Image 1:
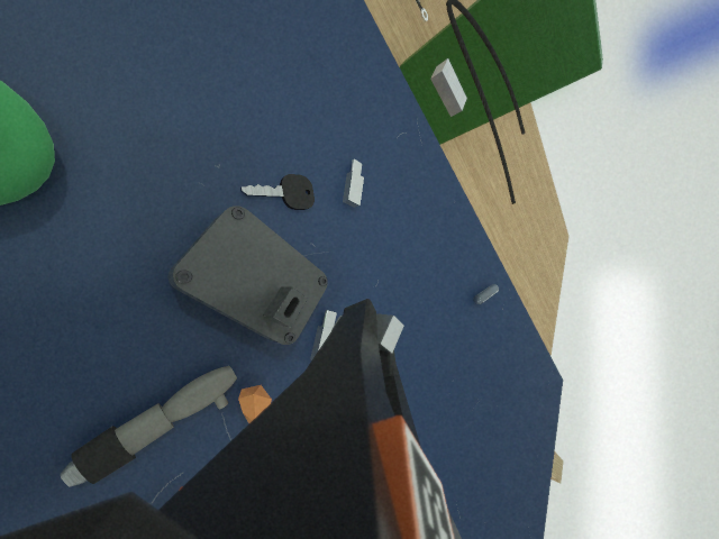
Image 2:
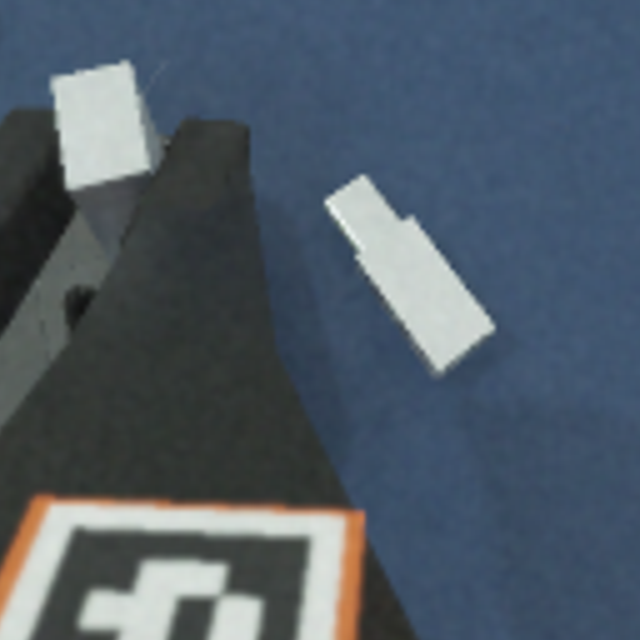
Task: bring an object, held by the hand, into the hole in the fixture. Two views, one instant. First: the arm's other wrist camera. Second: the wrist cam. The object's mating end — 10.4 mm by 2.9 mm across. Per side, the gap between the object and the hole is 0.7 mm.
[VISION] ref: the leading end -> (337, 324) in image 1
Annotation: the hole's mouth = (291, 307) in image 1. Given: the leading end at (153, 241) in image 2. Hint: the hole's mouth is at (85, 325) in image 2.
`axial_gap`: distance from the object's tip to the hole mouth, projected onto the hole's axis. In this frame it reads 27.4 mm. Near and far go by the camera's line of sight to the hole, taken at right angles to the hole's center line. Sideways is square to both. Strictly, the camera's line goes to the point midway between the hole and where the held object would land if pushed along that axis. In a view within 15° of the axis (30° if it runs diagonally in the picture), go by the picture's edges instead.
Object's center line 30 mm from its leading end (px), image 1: (377, 331)
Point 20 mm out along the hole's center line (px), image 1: (309, 309)
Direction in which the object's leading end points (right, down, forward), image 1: [-0.67, 0.03, 0.74]
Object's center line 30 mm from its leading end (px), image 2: (114, 155)
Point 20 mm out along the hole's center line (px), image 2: (56, 287)
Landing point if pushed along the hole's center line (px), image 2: (180, 297)
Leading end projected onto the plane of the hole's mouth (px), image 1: (310, 319)

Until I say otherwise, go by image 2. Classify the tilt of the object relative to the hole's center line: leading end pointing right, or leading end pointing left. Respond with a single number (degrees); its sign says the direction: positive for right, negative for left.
0

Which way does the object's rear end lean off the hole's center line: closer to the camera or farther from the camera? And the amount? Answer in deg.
0°

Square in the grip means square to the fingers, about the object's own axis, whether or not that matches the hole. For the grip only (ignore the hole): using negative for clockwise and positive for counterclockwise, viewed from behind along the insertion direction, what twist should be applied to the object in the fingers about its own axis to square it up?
-19°

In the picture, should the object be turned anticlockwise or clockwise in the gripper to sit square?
clockwise

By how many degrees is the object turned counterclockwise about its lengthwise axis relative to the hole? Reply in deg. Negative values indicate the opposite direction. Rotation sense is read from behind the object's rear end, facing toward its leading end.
-2

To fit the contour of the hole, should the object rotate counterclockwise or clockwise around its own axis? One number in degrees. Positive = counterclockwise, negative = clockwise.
+2

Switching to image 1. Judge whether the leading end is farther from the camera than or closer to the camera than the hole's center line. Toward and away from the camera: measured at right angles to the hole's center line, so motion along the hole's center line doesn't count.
Farther

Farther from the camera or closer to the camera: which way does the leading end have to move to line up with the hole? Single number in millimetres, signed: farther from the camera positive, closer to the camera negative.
-13
